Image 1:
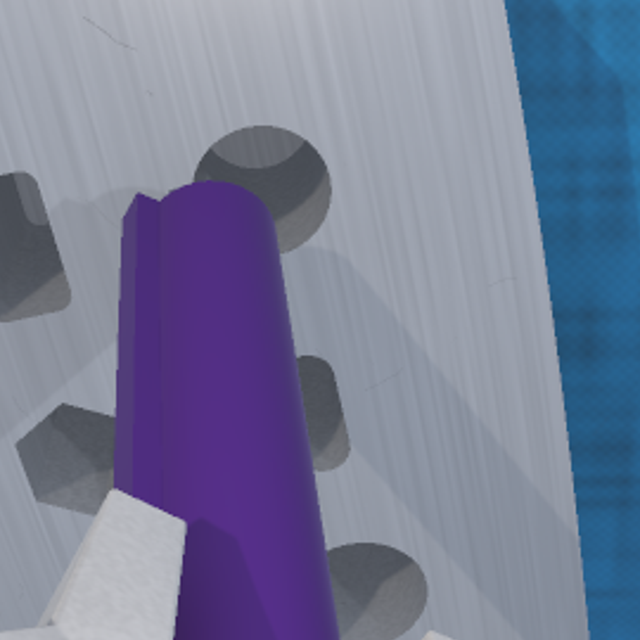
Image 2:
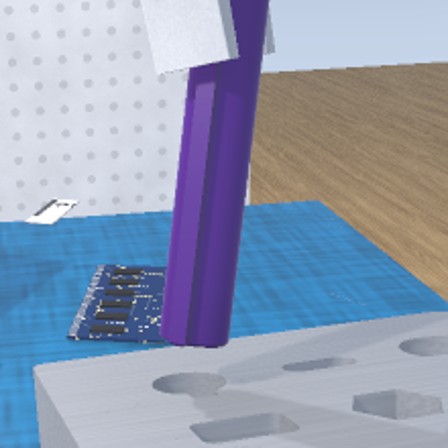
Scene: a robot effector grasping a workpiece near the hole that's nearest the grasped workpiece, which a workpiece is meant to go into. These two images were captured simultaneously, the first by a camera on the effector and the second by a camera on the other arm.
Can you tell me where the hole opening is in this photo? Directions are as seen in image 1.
[261, 192]

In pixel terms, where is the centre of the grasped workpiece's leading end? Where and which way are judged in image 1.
[209, 235]

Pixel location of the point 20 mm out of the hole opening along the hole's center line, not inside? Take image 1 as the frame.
[266, 242]

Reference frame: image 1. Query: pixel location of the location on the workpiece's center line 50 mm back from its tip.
[228, 487]

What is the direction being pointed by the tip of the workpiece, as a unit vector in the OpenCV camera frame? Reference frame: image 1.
[-0.07, -0.54, 0.84]

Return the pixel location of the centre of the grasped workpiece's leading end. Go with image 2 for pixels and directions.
[193, 340]

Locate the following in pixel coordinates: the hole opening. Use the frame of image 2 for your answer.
[189, 382]

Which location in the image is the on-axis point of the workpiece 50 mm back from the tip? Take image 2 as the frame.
[214, 155]

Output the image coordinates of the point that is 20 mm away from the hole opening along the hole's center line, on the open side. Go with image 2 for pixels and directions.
[184, 313]

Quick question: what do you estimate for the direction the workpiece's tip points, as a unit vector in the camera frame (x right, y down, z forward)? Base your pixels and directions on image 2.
[-0.10, 0.99, 0.09]

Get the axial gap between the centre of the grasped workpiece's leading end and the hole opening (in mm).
13.9 mm

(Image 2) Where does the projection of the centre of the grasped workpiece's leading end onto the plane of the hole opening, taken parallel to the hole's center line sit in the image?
[196, 390]

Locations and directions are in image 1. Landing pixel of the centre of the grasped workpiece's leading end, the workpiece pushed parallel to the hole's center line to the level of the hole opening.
[210, 200]

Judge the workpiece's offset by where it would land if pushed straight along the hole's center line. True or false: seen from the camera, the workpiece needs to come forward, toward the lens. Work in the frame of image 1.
True

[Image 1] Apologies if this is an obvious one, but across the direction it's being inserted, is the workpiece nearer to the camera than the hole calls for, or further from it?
further

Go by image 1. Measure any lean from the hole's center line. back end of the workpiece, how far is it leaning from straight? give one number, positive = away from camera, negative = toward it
+11°

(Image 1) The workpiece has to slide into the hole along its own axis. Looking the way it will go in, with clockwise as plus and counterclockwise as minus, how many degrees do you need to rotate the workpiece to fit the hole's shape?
-41°

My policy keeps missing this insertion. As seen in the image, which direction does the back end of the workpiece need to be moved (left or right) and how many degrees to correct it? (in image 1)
Left, 3 degrees

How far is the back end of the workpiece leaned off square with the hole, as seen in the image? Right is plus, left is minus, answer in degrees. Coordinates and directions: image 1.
3°

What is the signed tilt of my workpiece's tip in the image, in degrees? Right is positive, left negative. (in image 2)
-10°
